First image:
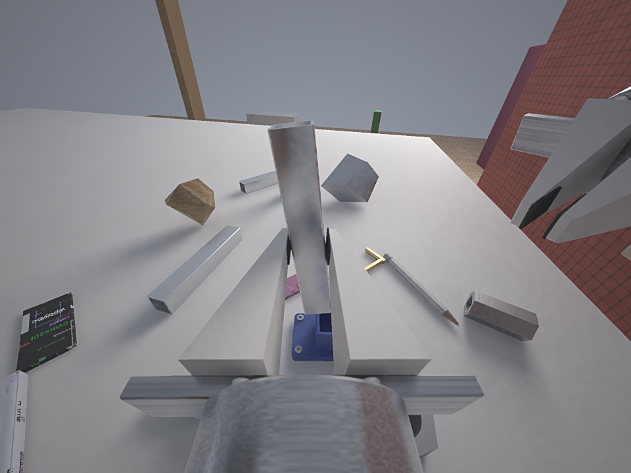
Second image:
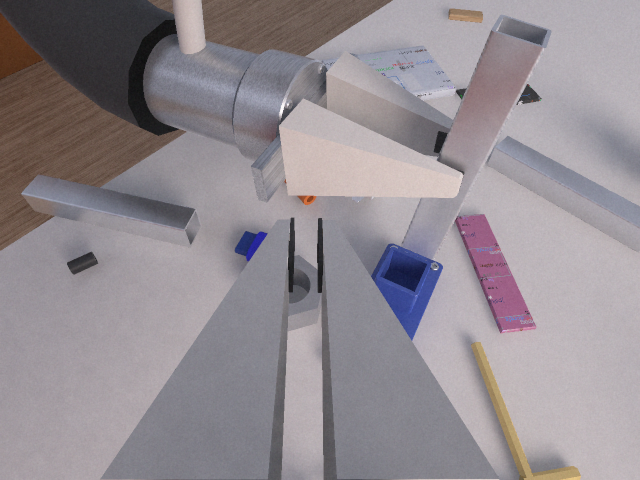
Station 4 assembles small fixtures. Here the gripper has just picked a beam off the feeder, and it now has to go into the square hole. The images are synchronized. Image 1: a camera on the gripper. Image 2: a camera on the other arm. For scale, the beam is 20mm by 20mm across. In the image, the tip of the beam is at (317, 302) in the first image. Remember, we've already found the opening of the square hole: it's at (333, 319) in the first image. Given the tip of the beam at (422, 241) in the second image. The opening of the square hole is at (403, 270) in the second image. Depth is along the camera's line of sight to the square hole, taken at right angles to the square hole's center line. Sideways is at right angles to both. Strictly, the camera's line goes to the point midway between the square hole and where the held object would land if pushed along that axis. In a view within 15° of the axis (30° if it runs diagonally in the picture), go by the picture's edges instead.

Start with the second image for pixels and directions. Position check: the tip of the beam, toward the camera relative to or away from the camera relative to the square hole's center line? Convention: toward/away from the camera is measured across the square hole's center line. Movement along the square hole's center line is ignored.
Away
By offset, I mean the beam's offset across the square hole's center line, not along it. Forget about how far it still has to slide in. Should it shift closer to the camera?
Yes
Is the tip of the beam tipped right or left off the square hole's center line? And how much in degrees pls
Left, 4°
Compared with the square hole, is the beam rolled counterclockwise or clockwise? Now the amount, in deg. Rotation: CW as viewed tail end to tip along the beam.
Counterclockwise, 1°
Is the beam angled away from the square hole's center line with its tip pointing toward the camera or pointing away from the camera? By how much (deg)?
Toward, 7°
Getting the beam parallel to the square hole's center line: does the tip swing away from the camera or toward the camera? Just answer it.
Away
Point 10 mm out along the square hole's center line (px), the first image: (334, 311)
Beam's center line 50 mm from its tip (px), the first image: (310, 249)
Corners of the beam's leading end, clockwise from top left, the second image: (411, 224), (443, 238), (433, 260), (400, 245)
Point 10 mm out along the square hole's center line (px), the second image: (406, 260)
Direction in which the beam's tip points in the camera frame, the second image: [-0.13, 0.66, 0.74]
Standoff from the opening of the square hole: 15.6 mm
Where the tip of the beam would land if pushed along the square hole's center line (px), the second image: (416, 256)
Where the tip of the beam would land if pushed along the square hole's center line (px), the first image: (316, 314)
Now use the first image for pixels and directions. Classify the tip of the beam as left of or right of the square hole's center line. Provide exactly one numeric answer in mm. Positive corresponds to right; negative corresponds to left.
-13.0
